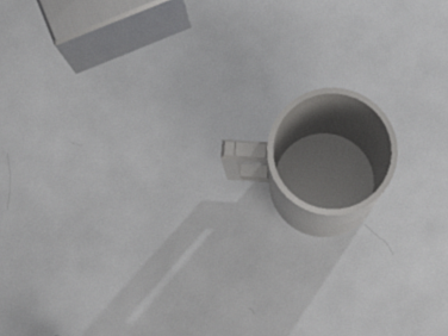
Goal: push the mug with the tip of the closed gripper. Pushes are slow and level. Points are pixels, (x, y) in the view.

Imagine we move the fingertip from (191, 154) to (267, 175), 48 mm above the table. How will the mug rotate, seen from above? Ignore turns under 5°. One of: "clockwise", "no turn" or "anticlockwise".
anticlockwise
